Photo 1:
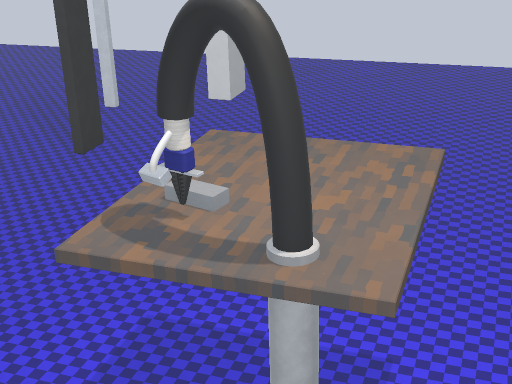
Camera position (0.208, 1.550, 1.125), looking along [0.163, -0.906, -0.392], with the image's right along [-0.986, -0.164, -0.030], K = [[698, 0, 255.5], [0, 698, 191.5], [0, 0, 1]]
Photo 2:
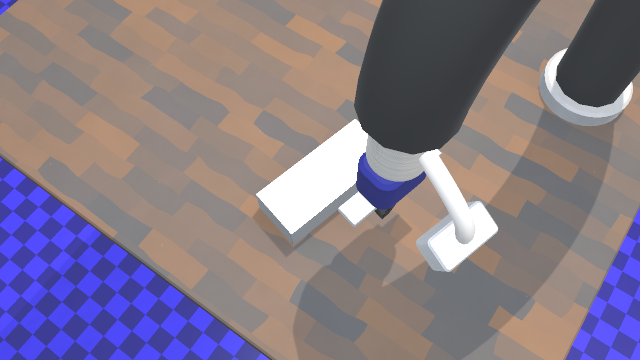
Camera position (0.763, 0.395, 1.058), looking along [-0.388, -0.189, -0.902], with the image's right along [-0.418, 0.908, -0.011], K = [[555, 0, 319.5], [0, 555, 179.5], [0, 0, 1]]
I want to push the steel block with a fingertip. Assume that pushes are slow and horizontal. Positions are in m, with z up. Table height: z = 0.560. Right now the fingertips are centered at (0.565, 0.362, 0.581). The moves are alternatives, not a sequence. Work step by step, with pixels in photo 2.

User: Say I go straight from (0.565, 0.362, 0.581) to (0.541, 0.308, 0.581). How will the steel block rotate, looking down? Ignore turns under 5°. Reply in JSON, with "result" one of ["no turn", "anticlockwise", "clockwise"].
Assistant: Center of mass: (325, 180)
Path: (382, 213) to (340, 170)
Looking along the push, its line passes 0.016 m right of the center of mass.
Pushing on the right turns it counterclockwise.
Answer: {"result": "anticlockwise"}

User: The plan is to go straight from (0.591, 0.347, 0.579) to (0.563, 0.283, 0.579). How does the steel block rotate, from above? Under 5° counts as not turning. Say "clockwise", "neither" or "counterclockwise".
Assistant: Center of mass: (325, 180)
Path: (356, 232) to (307, 180)
Looking along the push, its line passes 0.014 m left of the center of mass.
Pushing on the left turns it clockwise.
Answer: clockwise

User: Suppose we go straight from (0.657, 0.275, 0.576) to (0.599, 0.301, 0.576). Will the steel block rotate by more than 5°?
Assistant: Center of mass: (325, 180)
Path: (254, 264) to (308, 221)
Looking along the push, its line passes 0.021 m right of the center of mass.
Pushing on the right turns it counterclockwise.
Answer: Yes.

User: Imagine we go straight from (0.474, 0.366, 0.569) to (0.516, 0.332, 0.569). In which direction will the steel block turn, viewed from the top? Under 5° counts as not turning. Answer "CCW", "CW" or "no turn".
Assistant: Center of mass: (325, 180)
Path: (419, 142) to (372, 164)
Looking along the push, its line passes 0.002 m left of the center of mass.
That leaves almost no lever to turn it.
Answer: no turn

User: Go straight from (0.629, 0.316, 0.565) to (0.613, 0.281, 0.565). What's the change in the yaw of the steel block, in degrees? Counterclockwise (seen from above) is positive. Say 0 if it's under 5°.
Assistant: Center of mass: (325, 180)
Path: (308, 259) to (282, 230)
Looking along the push, its line passes 0.061 m left of the center of mass.
Pushing on the left turns it clockwise.
Answer: -15
